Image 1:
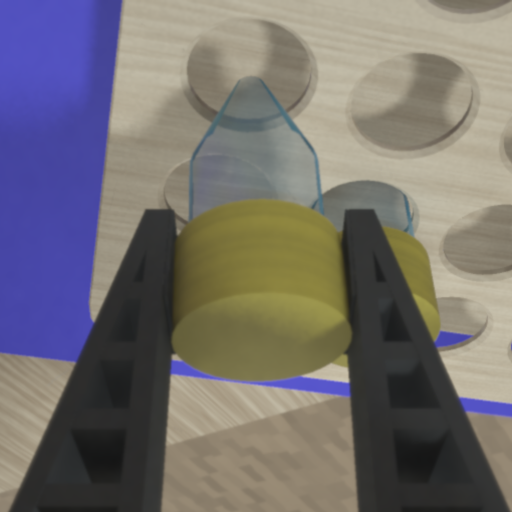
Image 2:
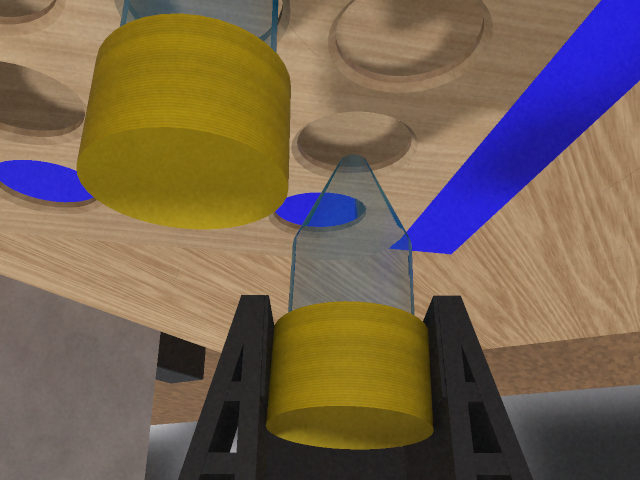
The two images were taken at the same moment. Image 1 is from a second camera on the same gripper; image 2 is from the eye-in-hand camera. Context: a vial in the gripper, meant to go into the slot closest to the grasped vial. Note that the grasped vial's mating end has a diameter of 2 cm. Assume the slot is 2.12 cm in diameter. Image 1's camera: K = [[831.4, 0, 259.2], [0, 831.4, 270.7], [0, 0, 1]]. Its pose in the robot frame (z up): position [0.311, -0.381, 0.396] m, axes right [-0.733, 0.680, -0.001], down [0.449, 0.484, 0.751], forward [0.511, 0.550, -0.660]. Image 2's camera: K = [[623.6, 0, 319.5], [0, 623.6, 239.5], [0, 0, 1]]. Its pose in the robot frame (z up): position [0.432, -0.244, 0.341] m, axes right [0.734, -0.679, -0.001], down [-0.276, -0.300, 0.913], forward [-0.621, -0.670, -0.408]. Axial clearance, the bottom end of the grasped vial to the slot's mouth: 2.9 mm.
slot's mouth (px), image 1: [249, 78]
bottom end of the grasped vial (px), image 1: [250, 87]
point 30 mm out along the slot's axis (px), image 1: [247, 201]
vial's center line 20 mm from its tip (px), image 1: [254, 179]
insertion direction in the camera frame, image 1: [0.00, -0.75, 0.66]
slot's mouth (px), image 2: [354, 149]
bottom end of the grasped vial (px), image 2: [353, 163]
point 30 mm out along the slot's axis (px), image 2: [358, 303]
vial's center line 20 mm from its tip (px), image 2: [351, 257]
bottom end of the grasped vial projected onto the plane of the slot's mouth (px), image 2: [353, 149]
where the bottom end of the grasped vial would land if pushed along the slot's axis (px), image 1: [250, 77]
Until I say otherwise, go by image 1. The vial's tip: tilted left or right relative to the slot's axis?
left
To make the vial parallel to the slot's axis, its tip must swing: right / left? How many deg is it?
2° right
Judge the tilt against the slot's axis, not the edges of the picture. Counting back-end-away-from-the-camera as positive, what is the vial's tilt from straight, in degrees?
7 degrees
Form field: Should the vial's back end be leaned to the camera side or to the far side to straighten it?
The back end should be leaned 7° to the camera side.
